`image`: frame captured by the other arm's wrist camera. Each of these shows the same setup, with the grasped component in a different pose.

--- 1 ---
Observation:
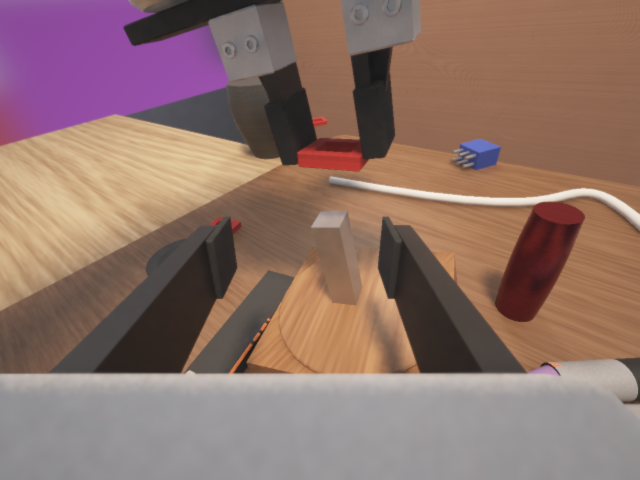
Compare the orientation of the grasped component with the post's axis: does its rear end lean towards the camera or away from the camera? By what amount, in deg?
3 degrees away
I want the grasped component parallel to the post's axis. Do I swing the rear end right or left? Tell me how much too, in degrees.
10 degrees left
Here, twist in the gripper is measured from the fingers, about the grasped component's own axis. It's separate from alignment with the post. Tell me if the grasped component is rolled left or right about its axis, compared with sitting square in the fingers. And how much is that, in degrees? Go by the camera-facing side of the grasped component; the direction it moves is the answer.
0 degrees
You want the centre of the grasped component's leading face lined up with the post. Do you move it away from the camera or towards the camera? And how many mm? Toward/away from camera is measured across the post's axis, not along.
4 mm towards
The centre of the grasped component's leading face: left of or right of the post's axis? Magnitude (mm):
8 mm right
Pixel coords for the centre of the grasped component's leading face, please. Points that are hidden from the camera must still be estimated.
(337, 159)
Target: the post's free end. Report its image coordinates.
(329, 219)
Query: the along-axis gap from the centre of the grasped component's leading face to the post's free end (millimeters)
22

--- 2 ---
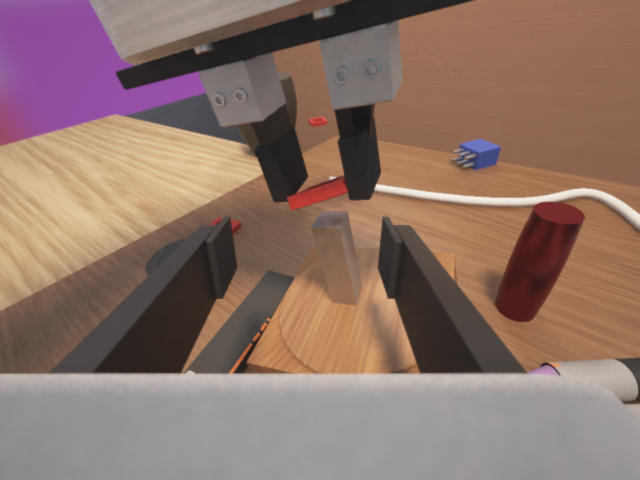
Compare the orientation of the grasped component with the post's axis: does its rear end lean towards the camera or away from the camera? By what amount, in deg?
21 degrees away
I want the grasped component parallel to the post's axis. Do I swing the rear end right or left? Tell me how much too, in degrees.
6 degrees right
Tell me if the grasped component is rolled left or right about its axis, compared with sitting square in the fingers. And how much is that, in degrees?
2 degrees right
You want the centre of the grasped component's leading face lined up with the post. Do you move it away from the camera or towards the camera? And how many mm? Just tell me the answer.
1 mm away
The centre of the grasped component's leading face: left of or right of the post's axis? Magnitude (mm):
2 mm right
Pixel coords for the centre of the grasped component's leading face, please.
(328, 195)
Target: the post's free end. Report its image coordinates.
(329, 219)
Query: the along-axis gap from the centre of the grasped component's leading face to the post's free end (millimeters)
10

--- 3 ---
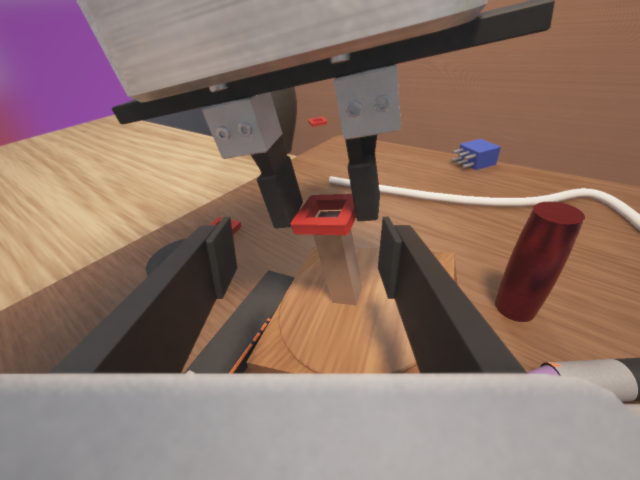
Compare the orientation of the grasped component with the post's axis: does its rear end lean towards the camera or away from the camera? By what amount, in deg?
0 degrees
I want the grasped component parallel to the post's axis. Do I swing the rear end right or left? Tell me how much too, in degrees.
0 degrees
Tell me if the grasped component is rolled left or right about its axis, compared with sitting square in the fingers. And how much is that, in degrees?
9 degrees left
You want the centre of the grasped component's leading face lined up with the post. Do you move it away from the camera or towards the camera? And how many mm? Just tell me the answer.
0 mm
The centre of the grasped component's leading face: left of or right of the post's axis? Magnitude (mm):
0 mm
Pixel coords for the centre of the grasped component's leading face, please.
(329, 218)
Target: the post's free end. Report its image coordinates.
(329, 219)
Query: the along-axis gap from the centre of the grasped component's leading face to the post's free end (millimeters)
0

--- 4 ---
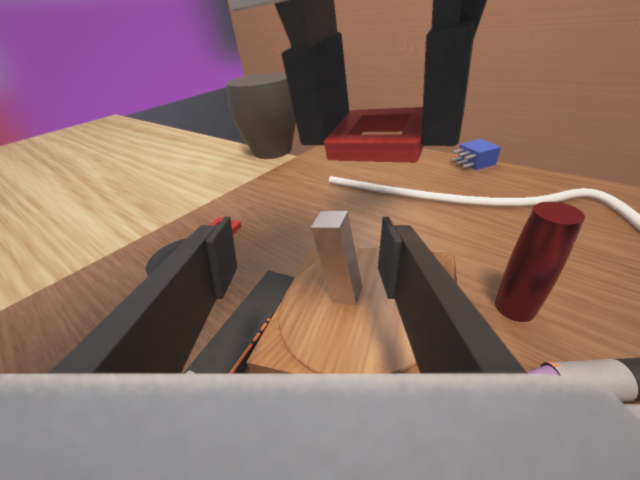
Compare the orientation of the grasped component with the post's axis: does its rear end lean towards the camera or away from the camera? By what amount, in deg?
5 degrees towards
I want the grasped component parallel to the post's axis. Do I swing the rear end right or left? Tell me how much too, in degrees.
3 degrees left
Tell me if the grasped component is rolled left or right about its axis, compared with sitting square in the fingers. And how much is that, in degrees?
0 degrees
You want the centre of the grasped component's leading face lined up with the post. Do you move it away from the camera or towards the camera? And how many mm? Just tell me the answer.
24 mm away
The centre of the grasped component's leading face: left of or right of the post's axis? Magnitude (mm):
20 mm right
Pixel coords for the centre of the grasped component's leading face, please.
(380, 142)
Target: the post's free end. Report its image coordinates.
(329, 219)
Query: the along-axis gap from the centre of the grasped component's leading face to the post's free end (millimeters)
34

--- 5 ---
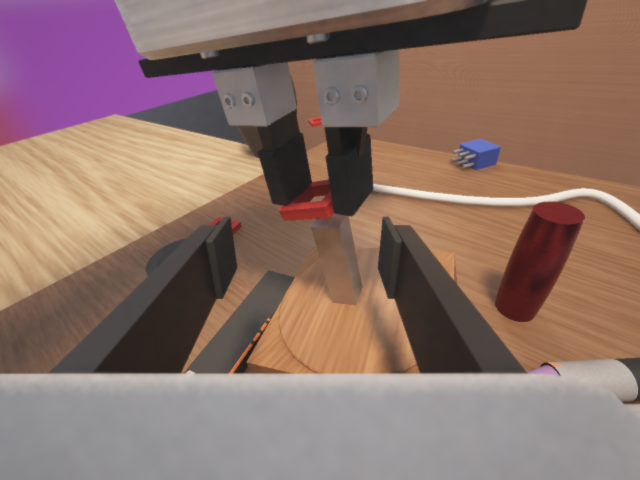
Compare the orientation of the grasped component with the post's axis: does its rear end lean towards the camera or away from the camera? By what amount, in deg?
5 degrees away
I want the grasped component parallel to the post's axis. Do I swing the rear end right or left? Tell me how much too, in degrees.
8 degrees right
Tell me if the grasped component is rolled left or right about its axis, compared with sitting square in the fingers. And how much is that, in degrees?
0 degrees
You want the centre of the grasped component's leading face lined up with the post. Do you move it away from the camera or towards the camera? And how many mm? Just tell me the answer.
1 mm towards
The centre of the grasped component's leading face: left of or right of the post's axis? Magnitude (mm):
2 mm left
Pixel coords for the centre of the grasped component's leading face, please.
(319, 203)
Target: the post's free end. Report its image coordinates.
(329, 219)
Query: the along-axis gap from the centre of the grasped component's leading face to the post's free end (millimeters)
7

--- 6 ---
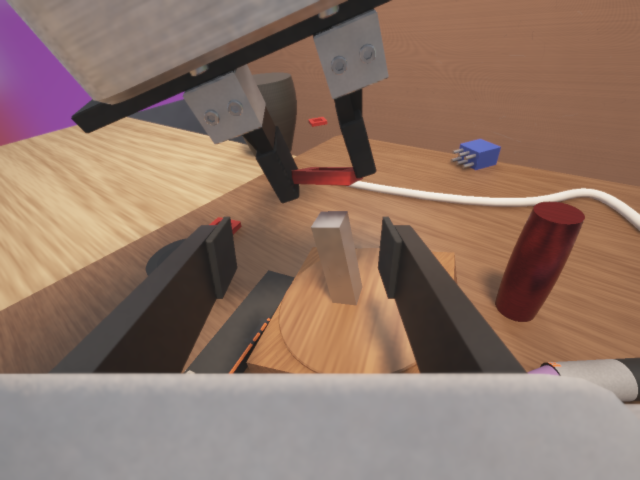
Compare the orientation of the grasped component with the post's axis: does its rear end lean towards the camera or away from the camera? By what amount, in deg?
17 degrees away
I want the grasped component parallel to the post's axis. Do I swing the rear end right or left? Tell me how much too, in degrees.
13 degrees left
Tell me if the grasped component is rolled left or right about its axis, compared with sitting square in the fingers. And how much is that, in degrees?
13 degrees left
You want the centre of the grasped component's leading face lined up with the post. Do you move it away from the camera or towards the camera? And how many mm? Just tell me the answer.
7 mm towards
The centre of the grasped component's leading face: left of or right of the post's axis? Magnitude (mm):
3 mm right
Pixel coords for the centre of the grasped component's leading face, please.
(329, 181)
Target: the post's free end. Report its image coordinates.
(329, 219)
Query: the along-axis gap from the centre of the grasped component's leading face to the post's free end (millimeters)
13

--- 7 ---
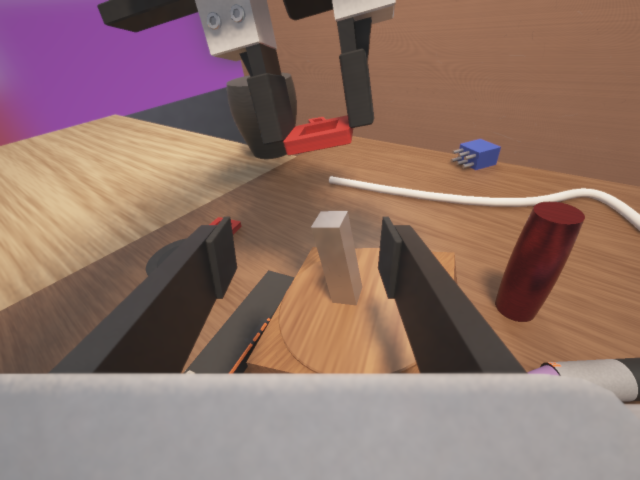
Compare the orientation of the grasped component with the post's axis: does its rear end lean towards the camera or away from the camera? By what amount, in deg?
2 degrees away
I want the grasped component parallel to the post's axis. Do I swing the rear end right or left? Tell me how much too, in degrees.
0 degrees
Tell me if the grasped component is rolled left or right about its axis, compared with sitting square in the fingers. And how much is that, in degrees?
2 degrees right
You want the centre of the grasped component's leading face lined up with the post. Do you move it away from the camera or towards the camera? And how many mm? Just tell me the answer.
8 mm towards
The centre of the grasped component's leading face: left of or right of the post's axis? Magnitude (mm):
4 mm right
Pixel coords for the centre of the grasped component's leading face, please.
(322, 140)
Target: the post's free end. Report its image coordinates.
(329, 219)
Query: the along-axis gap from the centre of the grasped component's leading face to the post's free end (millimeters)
29

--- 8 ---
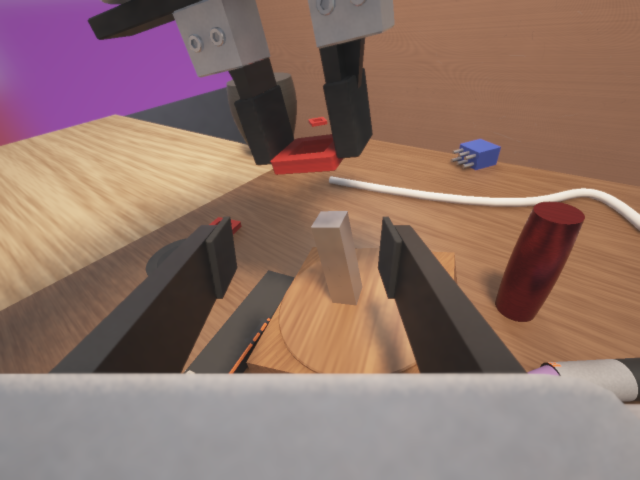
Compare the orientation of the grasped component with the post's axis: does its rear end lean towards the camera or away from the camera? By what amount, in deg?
0 degrees
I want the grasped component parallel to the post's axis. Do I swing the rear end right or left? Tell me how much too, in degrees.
0 degrees
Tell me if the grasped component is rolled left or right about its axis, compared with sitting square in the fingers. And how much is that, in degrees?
0 degrees
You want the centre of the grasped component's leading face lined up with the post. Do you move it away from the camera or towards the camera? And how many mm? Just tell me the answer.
0 mm
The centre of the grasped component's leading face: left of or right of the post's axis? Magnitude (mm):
0 mm
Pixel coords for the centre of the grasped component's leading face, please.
(315, 159)
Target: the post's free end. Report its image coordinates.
(329, 219)
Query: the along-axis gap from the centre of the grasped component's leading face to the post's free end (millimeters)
25
